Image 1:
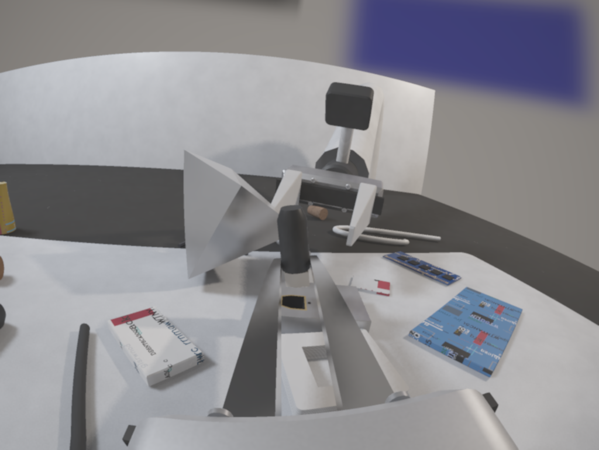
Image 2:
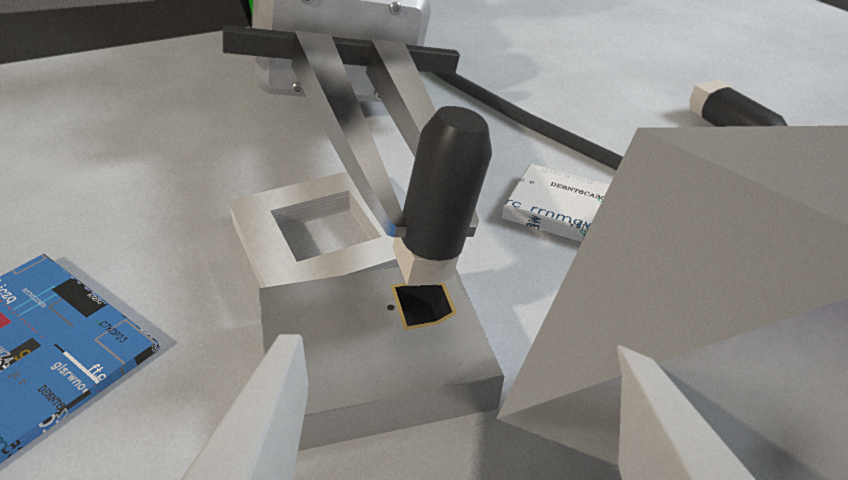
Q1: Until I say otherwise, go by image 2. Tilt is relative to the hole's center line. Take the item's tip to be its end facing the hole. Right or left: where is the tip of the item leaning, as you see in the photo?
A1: left
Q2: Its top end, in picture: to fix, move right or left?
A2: left
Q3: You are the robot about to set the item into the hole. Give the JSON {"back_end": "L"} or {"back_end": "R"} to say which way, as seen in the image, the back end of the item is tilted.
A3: {"back_end": "R"}
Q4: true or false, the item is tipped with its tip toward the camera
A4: true
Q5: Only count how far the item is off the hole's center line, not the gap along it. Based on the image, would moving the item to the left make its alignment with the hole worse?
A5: Yes
